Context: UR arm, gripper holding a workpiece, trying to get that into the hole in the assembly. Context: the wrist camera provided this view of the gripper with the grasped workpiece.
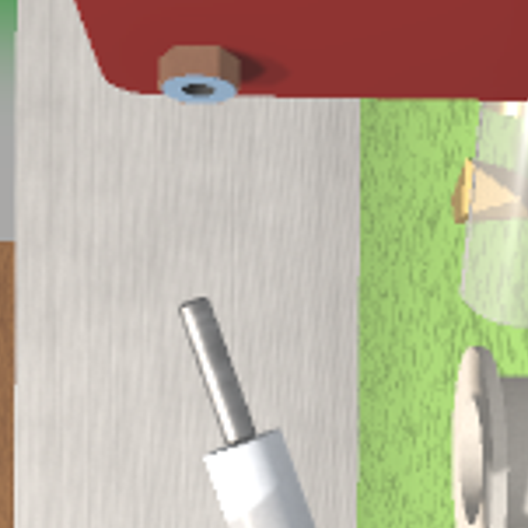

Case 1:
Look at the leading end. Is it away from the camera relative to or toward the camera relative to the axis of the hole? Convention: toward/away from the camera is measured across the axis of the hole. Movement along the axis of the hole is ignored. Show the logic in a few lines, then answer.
Leading end at (192, 300), hole at (198, 89)
Gap along the axis ≈ 28.7 mm
Pushed straight in, it lands at (196, 73)
Its miss has a component of 16.3 px toward the camera
Scale that way ≈ 3.05 px/mm
Offset = 16.3 / 3.05 = 5.3 mm
Answer: toward
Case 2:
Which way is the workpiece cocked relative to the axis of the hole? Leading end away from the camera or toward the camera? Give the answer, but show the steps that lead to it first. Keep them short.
If it were straight, the workpiece would be seen about 79° from end-on
It's seen about 86° from end-on
Its back end leans 86 - 79 = 7° away from the camera, so its leading end points toward the camera
Answer: toward
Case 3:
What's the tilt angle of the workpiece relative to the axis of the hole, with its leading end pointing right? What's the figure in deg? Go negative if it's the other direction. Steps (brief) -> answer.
Leading end at (192, 300)
20 mm back along its center line: (247, 457)
If it were straight, that would be at (188, 468)
The difference has a component of 59.4 px right
At about 8.49 px/mm, that's 59.4 / 8.49 = 7.0 mm
Its back end leans asin(7.0 / 20) = 20° that way, so its leading end points left
Answer: -20
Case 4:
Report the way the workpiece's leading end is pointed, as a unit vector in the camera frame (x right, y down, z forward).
[-0.33, -0.94, 0.00]
